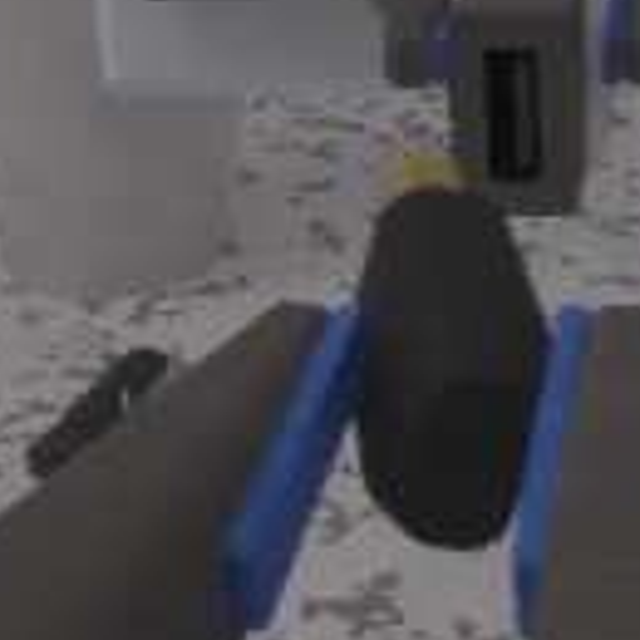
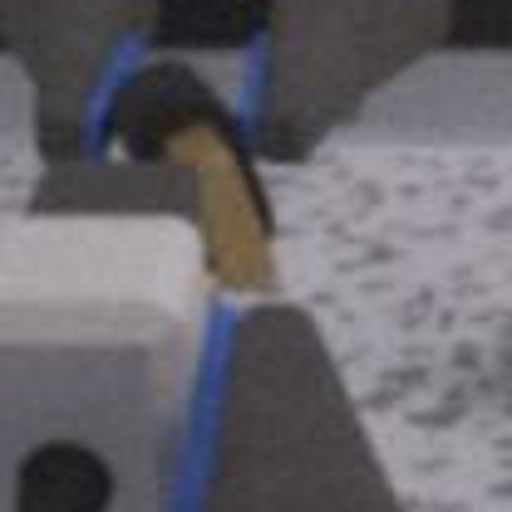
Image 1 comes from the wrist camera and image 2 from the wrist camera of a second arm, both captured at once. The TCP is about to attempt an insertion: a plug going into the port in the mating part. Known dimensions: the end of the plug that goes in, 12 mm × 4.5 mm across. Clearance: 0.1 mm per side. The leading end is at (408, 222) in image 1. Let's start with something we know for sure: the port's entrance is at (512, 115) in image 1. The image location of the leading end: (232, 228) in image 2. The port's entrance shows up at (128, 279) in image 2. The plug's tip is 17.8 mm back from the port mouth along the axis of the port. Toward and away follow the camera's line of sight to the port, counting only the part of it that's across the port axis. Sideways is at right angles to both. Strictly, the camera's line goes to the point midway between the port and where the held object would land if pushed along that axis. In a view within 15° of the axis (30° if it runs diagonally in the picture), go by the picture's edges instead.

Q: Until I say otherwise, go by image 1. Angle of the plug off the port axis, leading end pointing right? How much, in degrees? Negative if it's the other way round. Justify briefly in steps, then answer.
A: Leading end at (408, 222)
30 mm back along its center line: (457, 417)
If it were straight, that would be at (328, 397)
The difference has a component of 127.5 px right
At about 15.84 px/mm, that's 127.5 / 15.84 = 8.0 mm
Its rear end leans asin(8.0 / 30) = 15° that way, so its leading end points left
Answer: -15

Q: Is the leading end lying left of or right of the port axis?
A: left

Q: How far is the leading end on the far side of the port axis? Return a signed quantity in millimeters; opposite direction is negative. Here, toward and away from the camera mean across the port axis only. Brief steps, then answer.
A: Image 1: leading end at (408, 222), port at (512, 115)
Image 2: leading end at (232, 228), port at (128, 279)
Let g be the gap along the axis, d the offset away from image 1's camera, and s the offset to the right in image 1
s ≈ -4.6 mm
In image 1 it looks 10.8 mm out along the axis: 0.33 g + 0.94 d + 0.05 s = 10.8
In image 2 it looks 6.7 mm out along the axis: 0.42 g - 0.66 d - 0.62 s = 6.7
Solving: g = 17.8 mm, d = 5.5 mm
Answer: +5.5

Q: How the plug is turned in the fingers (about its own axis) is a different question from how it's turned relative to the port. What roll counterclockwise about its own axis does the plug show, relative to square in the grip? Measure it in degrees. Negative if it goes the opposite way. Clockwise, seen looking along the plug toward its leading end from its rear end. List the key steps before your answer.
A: Across its leading end, its midline runs from (381, 216) to (435, 228)
Square in the fingers, that would run from (380, 225) to (436, 219)
So it's rolled about 20° clockwise
Answer: -20

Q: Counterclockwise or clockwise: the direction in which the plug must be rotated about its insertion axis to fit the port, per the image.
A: counterclockwise

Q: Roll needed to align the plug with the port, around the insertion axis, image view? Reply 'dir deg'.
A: ccw 20

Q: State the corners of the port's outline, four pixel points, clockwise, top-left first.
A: (482, 48), (536, 48), (541, 180), (489, 181)

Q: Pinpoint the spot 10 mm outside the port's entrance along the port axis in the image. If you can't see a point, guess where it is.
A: (498, 152)

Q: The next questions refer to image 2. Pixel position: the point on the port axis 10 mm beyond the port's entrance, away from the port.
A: (143, 229)

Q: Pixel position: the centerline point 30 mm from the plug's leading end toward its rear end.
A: (174, 140)

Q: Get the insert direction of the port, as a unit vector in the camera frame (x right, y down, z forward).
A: [0.00, 0.38, -0.92]

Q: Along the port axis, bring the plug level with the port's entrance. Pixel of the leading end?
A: (216, 317)

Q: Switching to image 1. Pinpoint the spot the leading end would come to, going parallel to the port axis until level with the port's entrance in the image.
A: (442, 149)

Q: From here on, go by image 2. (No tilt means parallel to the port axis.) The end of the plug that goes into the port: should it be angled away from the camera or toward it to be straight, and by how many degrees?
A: Away from the camera, 8°

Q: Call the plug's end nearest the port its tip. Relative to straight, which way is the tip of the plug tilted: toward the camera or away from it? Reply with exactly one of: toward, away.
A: toward
